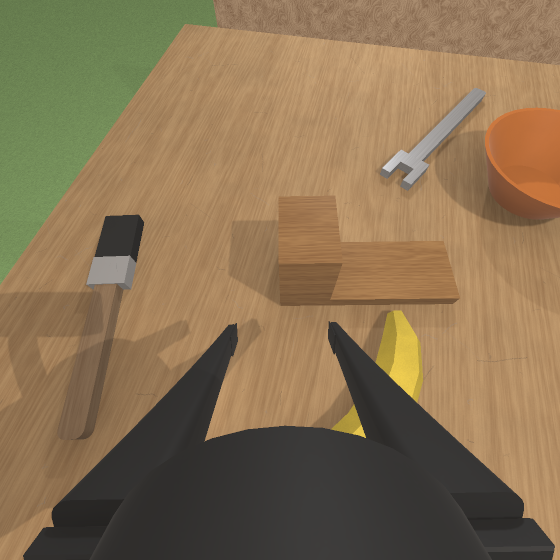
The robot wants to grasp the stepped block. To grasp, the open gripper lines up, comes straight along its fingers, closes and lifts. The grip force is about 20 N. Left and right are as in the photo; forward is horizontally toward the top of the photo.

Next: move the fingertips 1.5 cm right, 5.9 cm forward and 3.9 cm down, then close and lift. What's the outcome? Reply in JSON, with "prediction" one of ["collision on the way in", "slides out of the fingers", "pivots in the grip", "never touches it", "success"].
{"prediction": "success"}

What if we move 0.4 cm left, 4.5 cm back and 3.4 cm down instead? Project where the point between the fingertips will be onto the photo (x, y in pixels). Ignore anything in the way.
(275, 425)

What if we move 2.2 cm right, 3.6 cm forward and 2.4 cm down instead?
(316, 289)

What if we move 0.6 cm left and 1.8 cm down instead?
(273, 340)

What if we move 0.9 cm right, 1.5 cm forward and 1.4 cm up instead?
(300, 295)

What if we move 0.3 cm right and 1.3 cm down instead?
(287, 337)

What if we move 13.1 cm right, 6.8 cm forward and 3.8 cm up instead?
(533, 181)

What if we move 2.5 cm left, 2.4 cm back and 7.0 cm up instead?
(197, 340)

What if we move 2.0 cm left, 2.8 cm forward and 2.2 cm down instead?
(251, 298)
